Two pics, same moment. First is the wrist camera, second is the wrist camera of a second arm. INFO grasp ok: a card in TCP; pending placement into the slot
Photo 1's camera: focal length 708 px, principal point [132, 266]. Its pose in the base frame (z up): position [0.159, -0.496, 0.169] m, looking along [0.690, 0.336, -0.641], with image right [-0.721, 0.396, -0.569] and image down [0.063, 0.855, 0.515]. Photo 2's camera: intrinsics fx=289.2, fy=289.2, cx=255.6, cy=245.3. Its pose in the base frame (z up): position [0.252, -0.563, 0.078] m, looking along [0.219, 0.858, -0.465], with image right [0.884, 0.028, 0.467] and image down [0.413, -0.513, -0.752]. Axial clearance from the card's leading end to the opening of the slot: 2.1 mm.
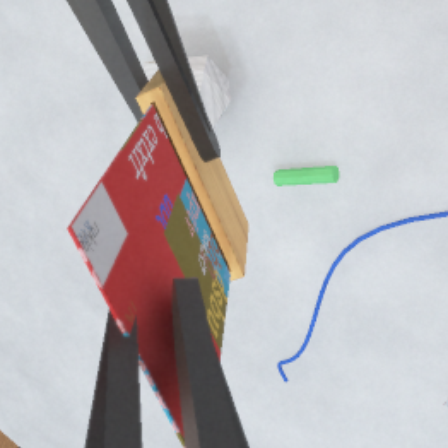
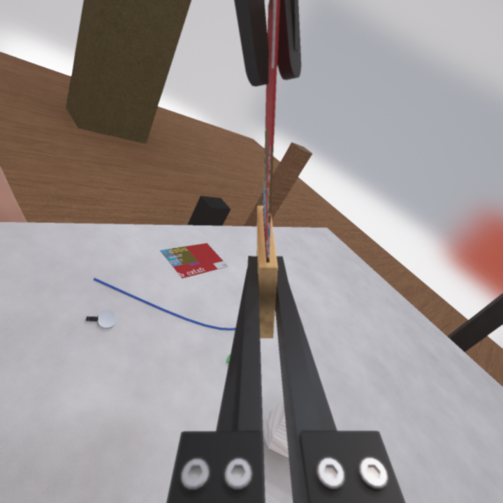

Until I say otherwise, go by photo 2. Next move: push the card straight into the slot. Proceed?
Yes. It's lined up and straight, so guide it straight in.
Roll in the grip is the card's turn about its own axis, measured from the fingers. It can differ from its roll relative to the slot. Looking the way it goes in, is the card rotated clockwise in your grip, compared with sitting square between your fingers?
No
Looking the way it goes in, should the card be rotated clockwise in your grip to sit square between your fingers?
Yes
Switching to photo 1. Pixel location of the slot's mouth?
[192, 191]
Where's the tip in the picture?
[192, 193]
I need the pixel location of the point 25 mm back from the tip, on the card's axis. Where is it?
[181, 228]
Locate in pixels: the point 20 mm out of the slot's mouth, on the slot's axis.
[184, 217]
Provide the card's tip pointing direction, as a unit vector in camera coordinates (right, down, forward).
[0.18, -0.43, 0.89]
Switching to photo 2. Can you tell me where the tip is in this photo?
[265, 226]
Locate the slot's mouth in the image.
[265, 230]
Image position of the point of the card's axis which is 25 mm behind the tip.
[267, 174]
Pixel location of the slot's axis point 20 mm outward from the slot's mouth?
[266, 190]
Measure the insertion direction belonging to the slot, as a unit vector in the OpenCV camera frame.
[-0.01, 0.86, 0.51]
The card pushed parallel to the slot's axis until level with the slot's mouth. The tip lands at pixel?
[265, 230]
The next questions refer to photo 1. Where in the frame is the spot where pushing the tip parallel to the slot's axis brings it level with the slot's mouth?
[192, 191]
